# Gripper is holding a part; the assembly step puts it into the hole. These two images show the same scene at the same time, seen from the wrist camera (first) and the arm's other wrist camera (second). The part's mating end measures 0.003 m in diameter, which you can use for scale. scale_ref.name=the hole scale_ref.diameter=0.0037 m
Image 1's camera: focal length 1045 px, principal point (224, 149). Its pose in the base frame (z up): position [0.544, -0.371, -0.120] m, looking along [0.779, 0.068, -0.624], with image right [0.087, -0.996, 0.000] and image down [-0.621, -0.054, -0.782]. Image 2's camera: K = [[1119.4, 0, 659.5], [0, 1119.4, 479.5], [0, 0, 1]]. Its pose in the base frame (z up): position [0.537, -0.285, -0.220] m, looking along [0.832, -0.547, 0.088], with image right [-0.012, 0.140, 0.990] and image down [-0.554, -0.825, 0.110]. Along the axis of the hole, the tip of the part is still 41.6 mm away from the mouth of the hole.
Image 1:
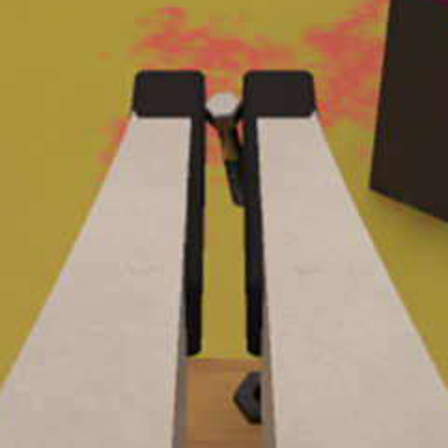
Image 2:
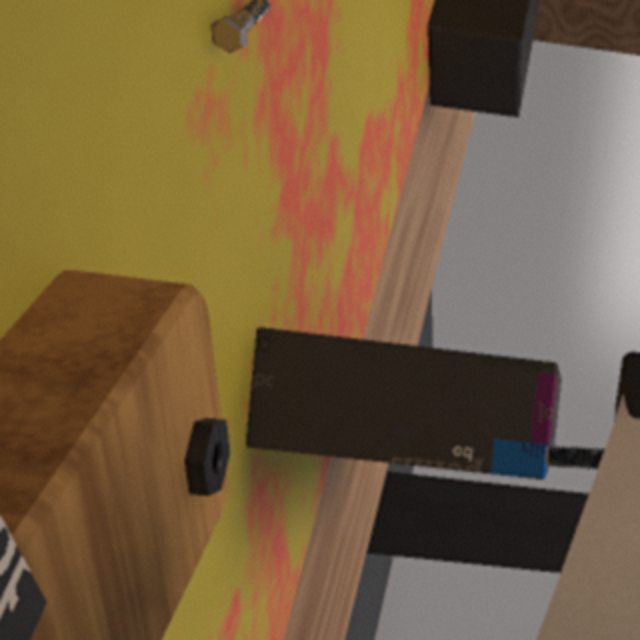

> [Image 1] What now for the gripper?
Tilt the part's rear end 8 degrees right and 7 degrees farther from the camera, pivoting on its tip. Shift the part 4 mm right and 2 mm closer to the camera. Then push it straight in.
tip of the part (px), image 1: (242, 200)
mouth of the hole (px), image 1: (265, 393)
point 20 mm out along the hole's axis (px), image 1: (268, 313)
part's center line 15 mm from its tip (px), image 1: (227, 127)
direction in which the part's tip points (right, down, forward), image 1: [0.15, 0.70, 0.70]
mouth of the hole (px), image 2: (217, 457)
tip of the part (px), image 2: (548, 455)
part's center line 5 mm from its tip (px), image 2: (586, 458)
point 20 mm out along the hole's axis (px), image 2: (376, 474)
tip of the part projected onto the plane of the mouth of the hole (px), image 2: (220, 419)
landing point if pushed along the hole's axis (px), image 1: (239, 382)

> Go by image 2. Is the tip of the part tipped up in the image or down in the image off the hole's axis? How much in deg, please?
down, 3 degrees

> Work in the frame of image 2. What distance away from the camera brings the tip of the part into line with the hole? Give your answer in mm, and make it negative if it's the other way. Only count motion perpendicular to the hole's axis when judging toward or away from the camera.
1

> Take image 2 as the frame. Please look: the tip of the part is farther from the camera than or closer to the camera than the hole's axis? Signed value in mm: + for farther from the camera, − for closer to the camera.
-1
